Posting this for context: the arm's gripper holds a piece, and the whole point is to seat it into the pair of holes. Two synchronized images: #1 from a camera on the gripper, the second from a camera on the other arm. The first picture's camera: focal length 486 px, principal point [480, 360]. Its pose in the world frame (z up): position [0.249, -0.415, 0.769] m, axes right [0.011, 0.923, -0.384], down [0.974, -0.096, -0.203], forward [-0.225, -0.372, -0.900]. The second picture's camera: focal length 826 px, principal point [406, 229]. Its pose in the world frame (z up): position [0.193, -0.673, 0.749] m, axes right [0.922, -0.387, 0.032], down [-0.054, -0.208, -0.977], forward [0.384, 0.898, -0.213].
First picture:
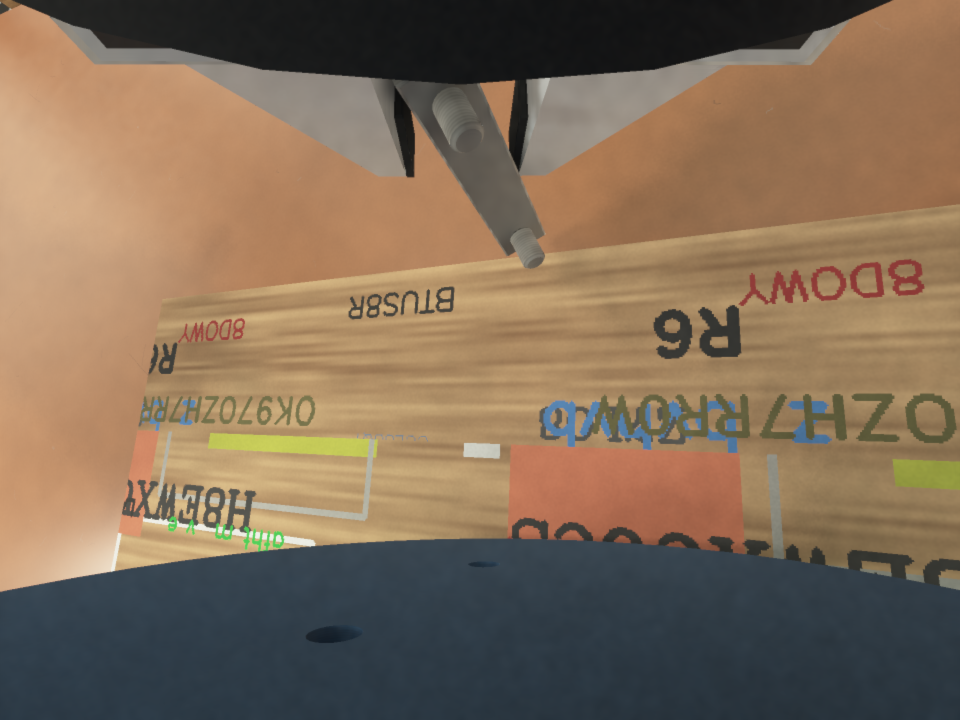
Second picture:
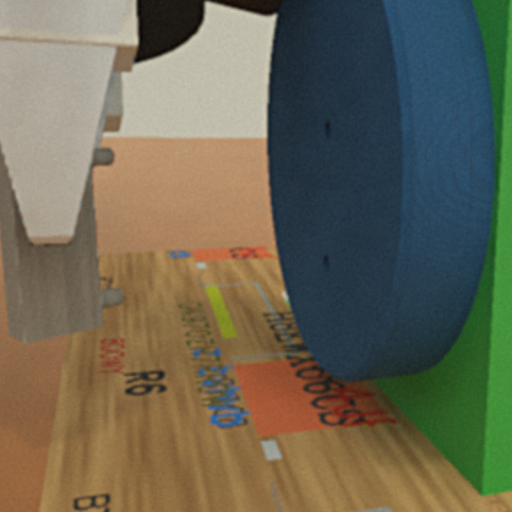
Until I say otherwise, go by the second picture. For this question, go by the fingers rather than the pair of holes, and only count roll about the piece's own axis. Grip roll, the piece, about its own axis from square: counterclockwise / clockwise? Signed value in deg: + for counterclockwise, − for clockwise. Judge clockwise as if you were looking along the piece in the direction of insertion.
-22
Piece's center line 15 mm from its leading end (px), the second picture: [62, 234]
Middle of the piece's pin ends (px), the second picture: [116, 227]
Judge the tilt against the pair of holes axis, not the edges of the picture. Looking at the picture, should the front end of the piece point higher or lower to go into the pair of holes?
lower
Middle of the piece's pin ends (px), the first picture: [509, 215]
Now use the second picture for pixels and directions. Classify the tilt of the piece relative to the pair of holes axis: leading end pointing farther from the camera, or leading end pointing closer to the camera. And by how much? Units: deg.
23 degrees farther
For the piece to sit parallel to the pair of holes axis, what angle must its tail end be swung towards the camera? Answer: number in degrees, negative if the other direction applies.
-23
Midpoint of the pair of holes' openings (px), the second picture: [326, 197]
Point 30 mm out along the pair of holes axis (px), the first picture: [432, 370]
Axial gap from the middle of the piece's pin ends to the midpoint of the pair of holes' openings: 56.9 mm
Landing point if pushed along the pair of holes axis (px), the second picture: [316, 217]
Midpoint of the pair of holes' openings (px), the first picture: [429, 589]
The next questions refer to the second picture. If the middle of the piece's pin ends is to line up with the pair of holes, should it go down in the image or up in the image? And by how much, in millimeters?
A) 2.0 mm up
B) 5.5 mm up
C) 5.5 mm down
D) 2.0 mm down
B
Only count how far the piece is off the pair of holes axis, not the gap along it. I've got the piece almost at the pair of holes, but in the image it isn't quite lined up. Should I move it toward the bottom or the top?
top
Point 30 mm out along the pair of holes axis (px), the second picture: [221, 202]
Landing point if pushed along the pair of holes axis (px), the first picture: [519, 583]
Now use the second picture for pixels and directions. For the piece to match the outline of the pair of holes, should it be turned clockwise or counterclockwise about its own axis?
Clockwise
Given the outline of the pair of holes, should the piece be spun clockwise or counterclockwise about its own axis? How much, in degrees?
4 degrees clockwise
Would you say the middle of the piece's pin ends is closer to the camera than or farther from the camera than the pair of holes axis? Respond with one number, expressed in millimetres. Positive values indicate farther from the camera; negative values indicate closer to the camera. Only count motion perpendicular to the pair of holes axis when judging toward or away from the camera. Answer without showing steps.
11.5
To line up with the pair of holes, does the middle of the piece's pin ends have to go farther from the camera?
No
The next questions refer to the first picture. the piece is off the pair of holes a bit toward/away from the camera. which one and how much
away, 3.1 mm
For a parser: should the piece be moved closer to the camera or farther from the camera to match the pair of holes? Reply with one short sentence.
It should be moved closer to the camera.
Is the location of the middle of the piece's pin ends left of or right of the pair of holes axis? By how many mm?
12.3 mm right
